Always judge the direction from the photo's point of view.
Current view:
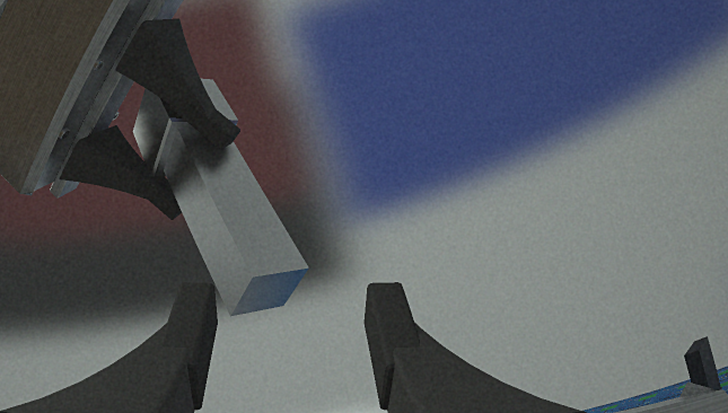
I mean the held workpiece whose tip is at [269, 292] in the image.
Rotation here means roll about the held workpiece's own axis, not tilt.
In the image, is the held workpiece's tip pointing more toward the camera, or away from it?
toward
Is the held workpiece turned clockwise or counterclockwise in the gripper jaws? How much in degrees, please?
14 degrees counterclockwise
